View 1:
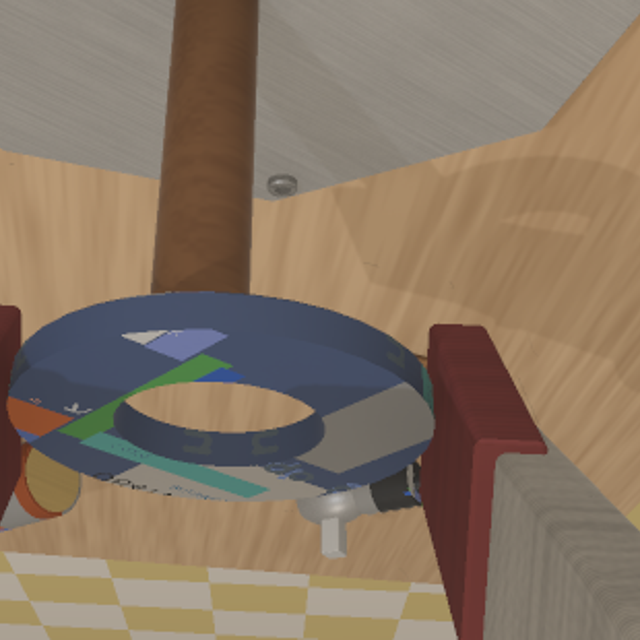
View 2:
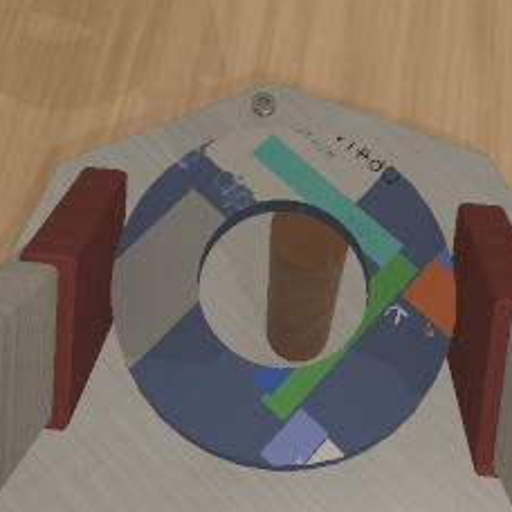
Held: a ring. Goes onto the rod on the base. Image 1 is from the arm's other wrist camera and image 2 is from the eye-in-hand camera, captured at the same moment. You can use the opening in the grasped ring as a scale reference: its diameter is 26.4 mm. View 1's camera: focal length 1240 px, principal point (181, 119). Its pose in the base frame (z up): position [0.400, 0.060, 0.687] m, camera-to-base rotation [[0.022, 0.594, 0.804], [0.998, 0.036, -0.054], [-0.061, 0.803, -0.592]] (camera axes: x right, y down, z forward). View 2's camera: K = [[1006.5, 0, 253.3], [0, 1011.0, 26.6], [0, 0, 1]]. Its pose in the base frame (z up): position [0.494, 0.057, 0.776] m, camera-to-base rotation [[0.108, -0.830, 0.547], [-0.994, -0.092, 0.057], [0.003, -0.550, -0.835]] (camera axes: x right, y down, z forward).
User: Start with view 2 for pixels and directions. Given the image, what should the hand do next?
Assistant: Move the ring 19.8 mm away from the viewer. Then push it straight on.
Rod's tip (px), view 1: (199, 304)
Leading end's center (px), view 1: (220, 391)
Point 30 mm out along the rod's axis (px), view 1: (187, 501)
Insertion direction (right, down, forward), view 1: [0.06, -0.80, 0.59]
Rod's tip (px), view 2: (310, 229)
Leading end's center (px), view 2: (282, 290)
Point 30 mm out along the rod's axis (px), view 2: (320, 158)
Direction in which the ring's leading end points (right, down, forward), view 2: [0.00, 0.55, 0.84]
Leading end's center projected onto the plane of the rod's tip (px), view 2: (279, 333)
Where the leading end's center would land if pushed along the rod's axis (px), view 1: (227, 237)
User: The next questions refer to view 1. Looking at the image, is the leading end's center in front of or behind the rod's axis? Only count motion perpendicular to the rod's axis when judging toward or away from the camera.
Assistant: In front
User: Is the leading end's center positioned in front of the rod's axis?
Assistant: Yes
